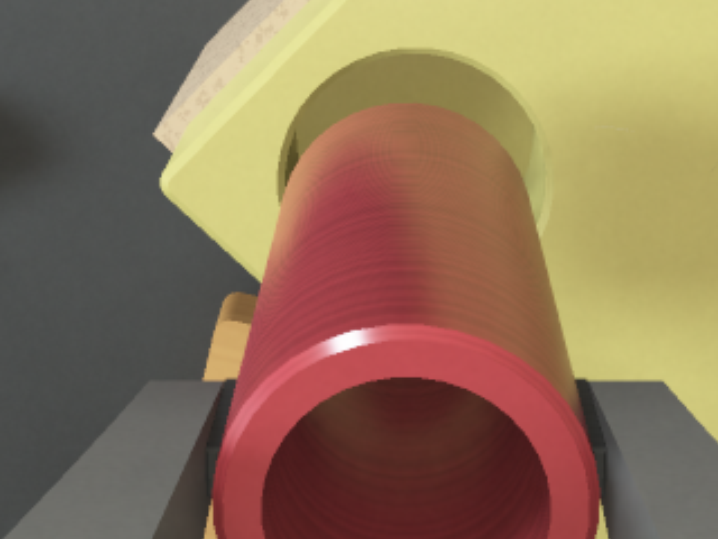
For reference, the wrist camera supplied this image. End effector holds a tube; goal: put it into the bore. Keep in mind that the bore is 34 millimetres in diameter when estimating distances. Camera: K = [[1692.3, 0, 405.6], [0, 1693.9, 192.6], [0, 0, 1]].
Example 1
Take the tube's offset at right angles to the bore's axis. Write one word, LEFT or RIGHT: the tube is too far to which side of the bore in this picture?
LEFT
